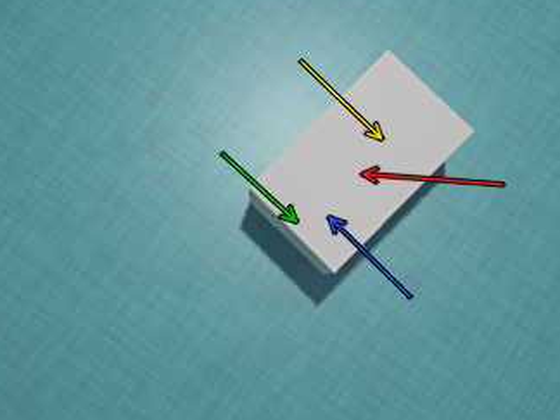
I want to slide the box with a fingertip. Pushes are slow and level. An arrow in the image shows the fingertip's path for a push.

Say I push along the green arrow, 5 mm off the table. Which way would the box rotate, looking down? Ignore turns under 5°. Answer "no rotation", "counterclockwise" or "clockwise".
counterclockwise
